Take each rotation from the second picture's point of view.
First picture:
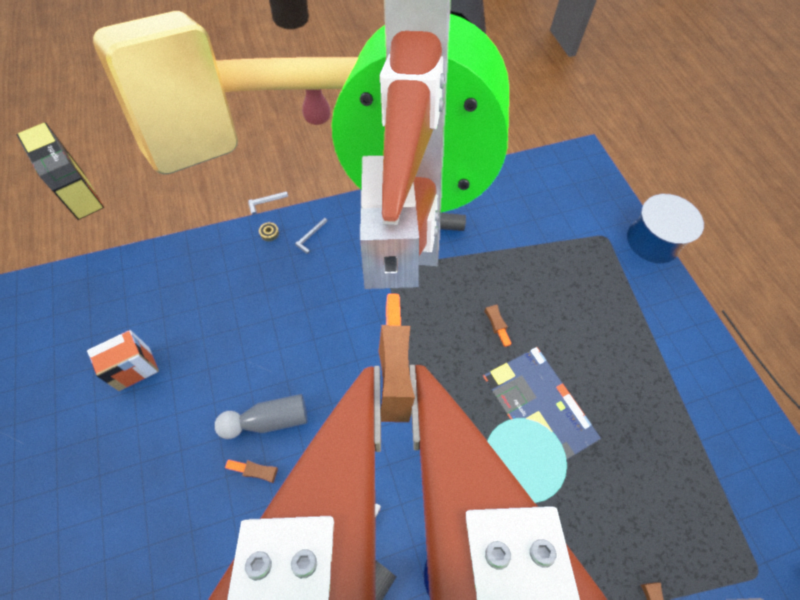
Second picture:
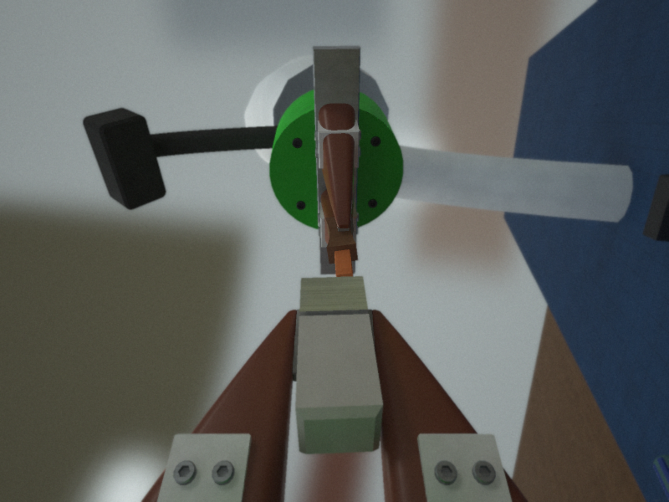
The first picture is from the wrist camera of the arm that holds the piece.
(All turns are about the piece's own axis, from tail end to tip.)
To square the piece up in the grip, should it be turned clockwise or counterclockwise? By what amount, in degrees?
Clockwise, 7°
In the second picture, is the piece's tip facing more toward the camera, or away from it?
Toward
